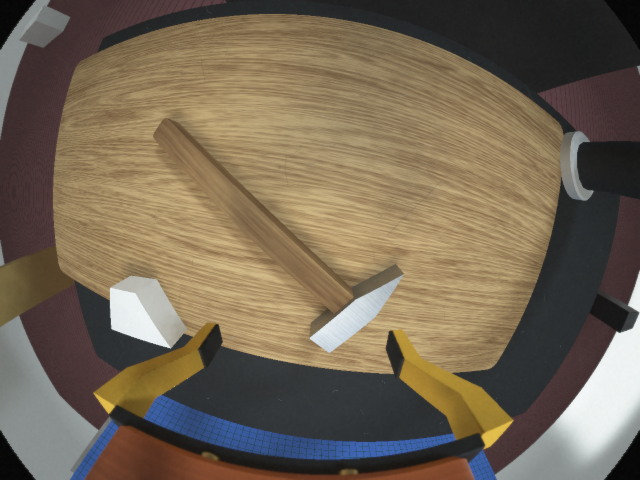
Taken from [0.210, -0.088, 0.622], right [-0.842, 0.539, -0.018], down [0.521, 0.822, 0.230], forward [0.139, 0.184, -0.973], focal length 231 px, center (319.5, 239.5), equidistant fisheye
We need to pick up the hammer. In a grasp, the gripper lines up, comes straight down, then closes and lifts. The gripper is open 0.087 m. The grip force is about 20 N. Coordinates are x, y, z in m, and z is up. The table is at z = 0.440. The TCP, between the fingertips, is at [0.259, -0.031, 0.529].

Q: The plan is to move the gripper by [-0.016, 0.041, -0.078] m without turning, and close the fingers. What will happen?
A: It's held firmly, and lifts cleanly.

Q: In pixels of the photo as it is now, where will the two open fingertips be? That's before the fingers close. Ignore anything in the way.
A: [301, 307] and [401, 306]

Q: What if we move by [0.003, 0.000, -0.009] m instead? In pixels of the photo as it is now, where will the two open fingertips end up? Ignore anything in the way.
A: [223, 326] and [379, 332]

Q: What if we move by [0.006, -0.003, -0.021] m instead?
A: [224, 313] and [368, 319]

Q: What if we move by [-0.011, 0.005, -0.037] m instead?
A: [258, 300] and [391, 302]

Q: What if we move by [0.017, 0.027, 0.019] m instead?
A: [223, 396] and [385, 404]

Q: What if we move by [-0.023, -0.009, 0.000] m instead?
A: [240, 303] and [420, 305]

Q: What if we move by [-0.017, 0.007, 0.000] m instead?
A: [252, 331] and [420, 331]

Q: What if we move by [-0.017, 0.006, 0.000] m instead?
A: [250, 329] and [419, 329]

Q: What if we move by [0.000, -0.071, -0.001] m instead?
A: [146, 223] and [310, 222]
